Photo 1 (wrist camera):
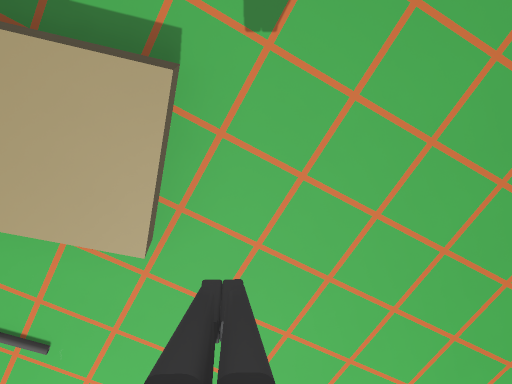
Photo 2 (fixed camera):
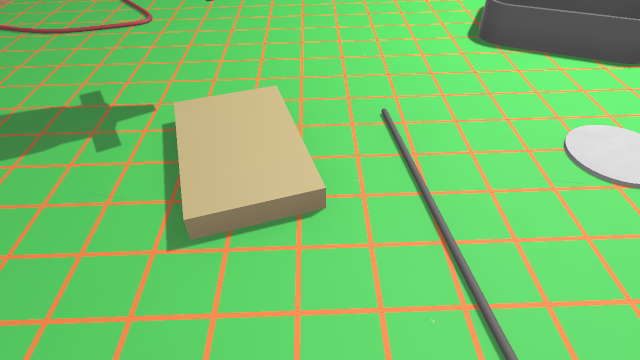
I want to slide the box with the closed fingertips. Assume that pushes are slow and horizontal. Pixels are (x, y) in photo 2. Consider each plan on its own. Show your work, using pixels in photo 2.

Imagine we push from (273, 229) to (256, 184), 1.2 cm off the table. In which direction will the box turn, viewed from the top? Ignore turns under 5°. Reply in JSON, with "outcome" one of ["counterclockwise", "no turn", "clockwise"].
Center of mass: (241, 148)
Looking along the push, its line passes 0.1 cm right of the center of mass.
That leaves almost no lever to turn it.
Answer: {"outcome": "no turn"}

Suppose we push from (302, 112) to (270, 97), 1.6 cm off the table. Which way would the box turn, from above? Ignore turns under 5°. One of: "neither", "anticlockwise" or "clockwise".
Center of mass: (241, 148)
Looking along the push, its line passes 7.6 cm right of the center of mass.
Pushing on the right turns it counterclockwise.
Answer: anticlockwise

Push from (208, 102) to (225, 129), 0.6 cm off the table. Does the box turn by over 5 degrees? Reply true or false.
Center of mass: (241, 148)
Looking along the push, its line passes 0.1 cm right of the center of mass.
That leaves almost no lever to turn it.
Answer: false
